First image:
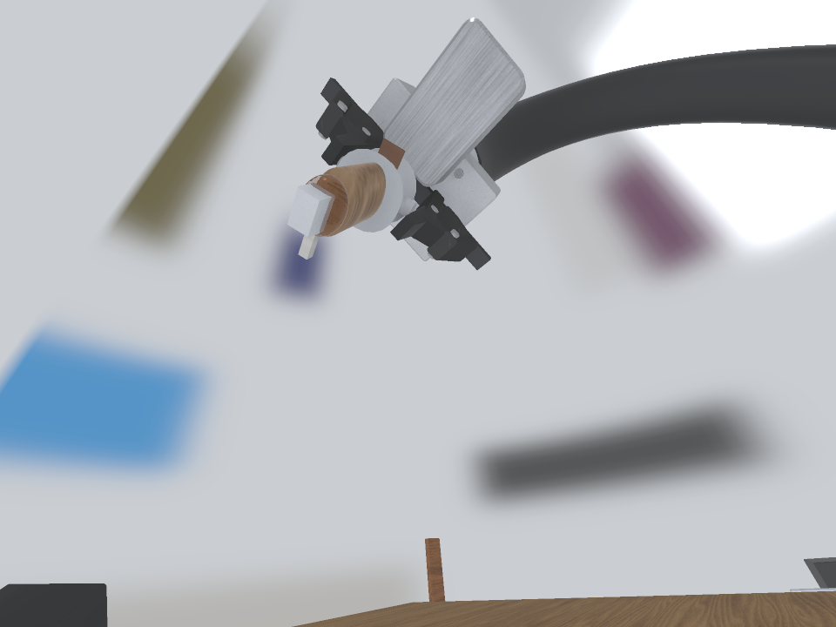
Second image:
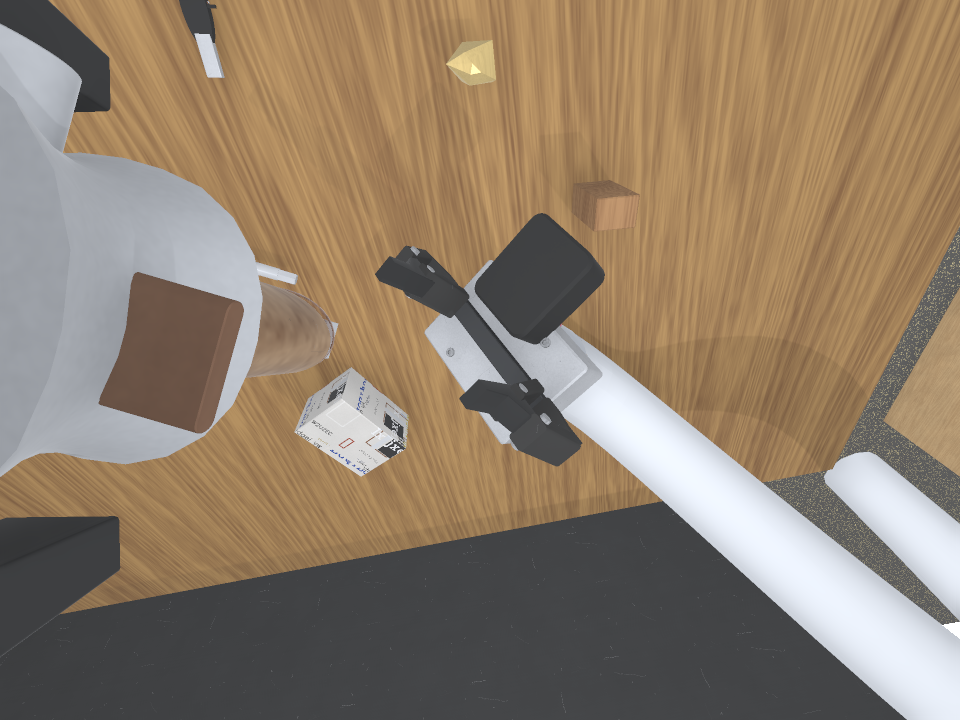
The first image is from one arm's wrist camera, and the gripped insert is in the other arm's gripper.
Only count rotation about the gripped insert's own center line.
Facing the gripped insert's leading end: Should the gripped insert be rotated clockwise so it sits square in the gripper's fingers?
Yes
